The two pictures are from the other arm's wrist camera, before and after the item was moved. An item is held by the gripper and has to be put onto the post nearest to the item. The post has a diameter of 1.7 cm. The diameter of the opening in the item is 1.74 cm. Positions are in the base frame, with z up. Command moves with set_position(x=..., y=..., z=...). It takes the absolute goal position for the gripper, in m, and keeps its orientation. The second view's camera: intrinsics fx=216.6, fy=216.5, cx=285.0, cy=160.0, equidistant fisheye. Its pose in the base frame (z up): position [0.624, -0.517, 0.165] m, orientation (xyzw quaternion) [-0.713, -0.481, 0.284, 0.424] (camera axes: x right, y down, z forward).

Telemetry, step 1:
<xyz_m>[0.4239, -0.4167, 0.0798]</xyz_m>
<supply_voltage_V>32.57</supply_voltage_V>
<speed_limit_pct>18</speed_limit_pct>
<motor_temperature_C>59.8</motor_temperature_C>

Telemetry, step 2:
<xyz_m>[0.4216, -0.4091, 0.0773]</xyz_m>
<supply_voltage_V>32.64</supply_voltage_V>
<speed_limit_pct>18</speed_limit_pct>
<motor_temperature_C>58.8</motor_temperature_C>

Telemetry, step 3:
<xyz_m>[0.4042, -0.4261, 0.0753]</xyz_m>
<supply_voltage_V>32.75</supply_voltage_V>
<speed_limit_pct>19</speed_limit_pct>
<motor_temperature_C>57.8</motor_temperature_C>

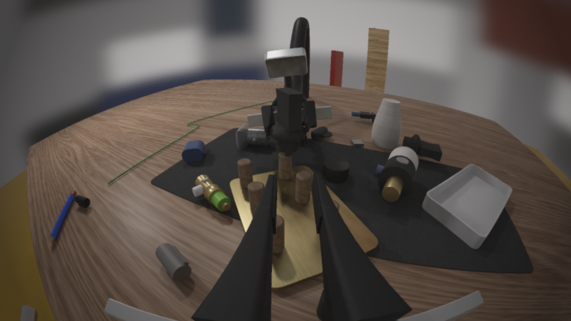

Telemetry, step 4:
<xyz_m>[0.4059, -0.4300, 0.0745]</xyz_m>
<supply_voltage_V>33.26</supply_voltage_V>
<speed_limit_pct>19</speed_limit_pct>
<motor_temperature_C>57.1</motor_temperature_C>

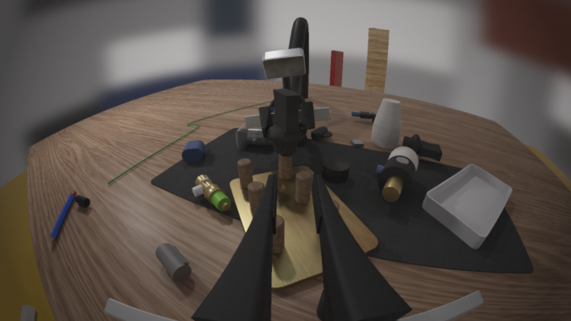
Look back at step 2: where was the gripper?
[0.4216, -0.4091, 0.0773]
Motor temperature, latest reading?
57.1 C
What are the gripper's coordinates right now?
[0.4059, -0.4300, 0.0745]
